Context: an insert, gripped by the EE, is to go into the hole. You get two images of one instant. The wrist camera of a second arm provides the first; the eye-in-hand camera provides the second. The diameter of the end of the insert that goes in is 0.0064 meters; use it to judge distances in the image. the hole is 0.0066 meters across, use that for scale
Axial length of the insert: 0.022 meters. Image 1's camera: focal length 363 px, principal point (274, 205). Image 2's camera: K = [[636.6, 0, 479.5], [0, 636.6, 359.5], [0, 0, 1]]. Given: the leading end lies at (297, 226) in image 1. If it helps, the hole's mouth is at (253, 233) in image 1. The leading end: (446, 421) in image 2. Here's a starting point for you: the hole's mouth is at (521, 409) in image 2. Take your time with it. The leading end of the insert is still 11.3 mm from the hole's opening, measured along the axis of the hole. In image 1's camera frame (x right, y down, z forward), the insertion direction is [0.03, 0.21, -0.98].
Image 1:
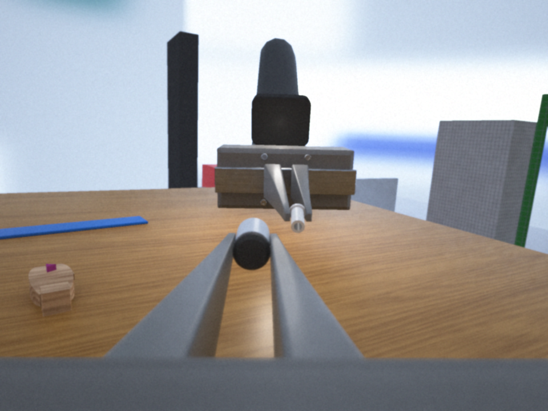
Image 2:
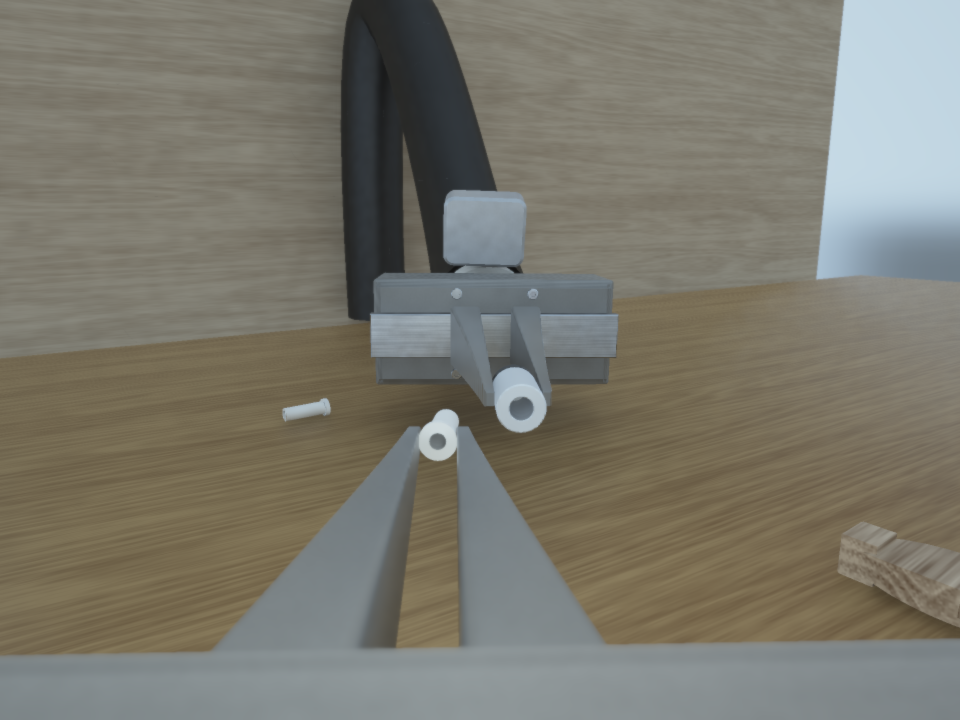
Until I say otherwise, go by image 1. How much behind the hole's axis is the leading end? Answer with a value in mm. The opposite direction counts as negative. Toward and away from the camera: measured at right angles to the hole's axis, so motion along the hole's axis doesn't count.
3.0
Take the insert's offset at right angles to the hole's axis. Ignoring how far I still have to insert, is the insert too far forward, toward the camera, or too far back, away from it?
It's too far back.
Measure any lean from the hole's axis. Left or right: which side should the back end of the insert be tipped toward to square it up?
Left
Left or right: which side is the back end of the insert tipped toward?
Right
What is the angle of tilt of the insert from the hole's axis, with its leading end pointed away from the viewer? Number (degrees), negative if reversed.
5.2
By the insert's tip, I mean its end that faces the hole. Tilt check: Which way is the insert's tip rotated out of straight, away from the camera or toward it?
The tip is rotated 5.2° away from the camera.
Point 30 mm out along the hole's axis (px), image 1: (254, 216)
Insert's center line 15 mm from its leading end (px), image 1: (297, 215)
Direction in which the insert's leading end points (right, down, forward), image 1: [-0.05, 0.31, -0.95]
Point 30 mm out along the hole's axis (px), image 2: (535, 446)
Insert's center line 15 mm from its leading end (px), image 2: (440, 434)
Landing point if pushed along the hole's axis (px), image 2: (446, 409)
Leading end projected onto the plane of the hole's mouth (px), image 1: (300, 233)
